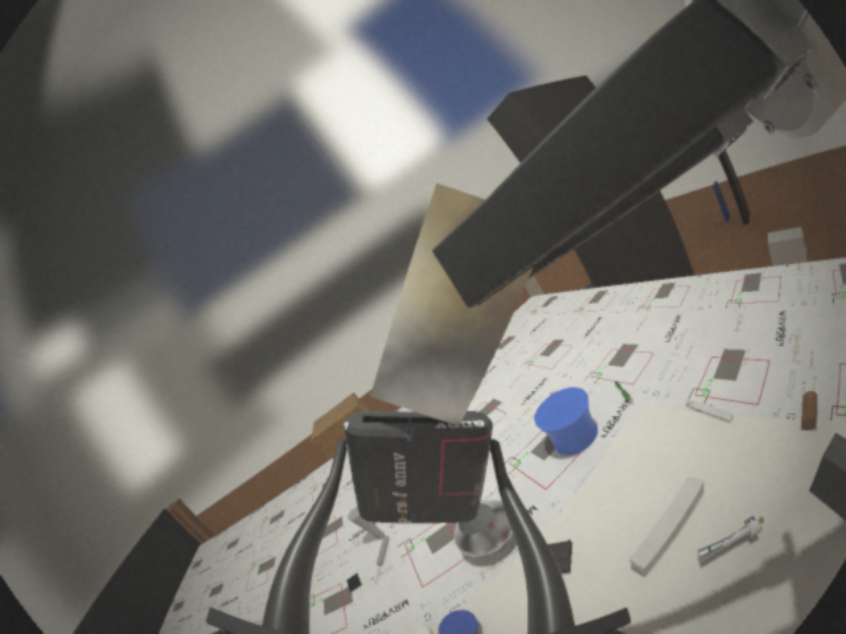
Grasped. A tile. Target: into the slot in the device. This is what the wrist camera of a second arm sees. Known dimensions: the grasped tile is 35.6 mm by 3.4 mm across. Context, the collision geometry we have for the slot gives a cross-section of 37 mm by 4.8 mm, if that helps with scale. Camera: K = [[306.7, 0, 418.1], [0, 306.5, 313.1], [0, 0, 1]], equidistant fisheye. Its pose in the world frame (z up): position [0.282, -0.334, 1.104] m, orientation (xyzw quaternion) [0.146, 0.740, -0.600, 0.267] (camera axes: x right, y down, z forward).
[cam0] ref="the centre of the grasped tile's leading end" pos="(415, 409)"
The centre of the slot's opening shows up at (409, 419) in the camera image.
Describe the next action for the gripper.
Swing the tile's tail end 17° to the left and 9° further from the camera, pivoting on its tip. Twist it 7° anticlockwise, as seen from its tail end. Move the tile 2.1 mm to the left and 1.7 mm further from the camera. Then slide it straight in.
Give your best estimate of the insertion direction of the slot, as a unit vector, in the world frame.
[0.57, 0.00, -0.82]
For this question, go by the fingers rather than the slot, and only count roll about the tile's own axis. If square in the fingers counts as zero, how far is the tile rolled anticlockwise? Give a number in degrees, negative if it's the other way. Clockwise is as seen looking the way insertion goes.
28
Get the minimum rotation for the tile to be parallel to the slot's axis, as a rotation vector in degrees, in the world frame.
[5, 18, 4]
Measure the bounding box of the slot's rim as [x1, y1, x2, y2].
[362, 415, 457, 422]
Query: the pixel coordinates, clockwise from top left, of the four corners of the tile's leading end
(372, 391), (459, 420), (458, 425), (370, 396)
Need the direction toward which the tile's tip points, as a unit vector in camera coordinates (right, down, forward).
[-0.30, 0.88, 0.36]
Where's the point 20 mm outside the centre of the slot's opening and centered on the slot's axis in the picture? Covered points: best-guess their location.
(409, 374)
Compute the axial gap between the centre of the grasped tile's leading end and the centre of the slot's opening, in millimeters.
5.8 mm
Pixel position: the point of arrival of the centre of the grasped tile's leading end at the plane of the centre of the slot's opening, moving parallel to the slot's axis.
(415, 421)
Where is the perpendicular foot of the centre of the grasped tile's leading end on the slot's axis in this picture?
(409, 407)
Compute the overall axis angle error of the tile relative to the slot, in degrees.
19°
